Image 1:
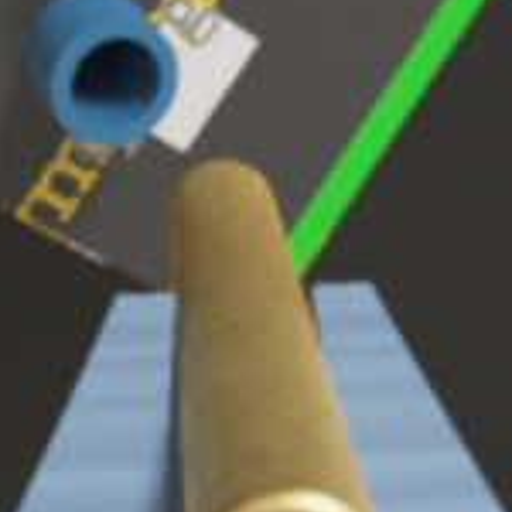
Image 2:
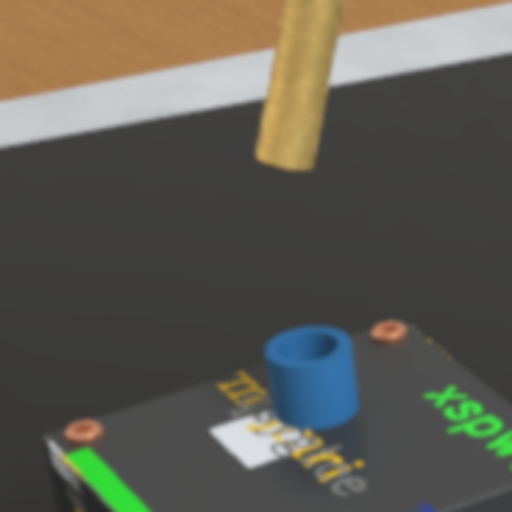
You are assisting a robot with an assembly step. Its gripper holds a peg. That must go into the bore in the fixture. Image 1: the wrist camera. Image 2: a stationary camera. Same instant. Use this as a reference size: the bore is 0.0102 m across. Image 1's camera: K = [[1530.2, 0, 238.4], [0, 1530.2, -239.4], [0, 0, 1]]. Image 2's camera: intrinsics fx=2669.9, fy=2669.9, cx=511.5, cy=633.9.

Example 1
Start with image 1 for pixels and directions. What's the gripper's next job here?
Swing the peg's back end 16.8° right and 10.8° down in the image, pivoting on its leading end. Then push it straight in.
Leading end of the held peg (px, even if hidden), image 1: (222, 212)
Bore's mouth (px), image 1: (116, 82)
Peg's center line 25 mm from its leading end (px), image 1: (239, 305)
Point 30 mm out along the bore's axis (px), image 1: (209, 198)
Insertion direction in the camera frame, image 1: [-0.35, -0.15, 0.92]
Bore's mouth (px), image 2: (308, 346)
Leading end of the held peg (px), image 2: (283, 163)
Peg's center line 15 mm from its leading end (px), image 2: (301, 71)
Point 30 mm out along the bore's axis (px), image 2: (286, 180)
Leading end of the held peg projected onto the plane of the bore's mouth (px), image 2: (307, 346)
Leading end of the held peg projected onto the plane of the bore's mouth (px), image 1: (117, 82)
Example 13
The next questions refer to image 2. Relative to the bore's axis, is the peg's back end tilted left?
No
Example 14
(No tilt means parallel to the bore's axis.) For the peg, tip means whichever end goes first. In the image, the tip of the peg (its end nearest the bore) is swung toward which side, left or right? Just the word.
left
